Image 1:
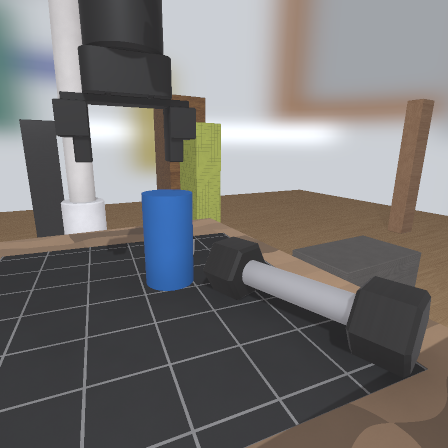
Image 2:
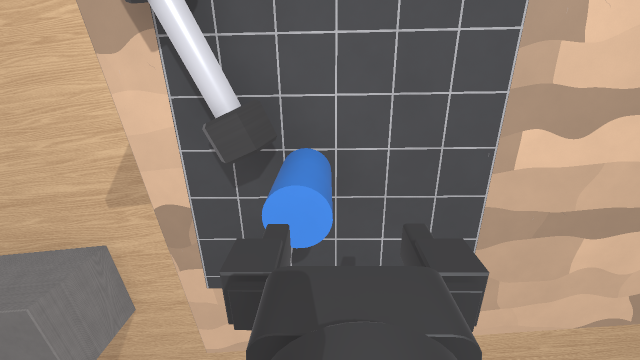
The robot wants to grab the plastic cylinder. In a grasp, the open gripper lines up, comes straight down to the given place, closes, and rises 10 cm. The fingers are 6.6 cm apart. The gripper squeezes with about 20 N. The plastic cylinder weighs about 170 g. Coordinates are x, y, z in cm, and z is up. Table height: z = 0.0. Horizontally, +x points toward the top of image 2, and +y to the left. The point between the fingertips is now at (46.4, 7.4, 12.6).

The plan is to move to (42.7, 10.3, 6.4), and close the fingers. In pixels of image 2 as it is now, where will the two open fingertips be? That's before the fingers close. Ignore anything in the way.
(267, 236) and (344, 236)

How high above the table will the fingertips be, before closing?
6.4 cm

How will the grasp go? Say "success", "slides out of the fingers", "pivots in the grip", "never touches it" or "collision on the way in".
slides out of the fingers
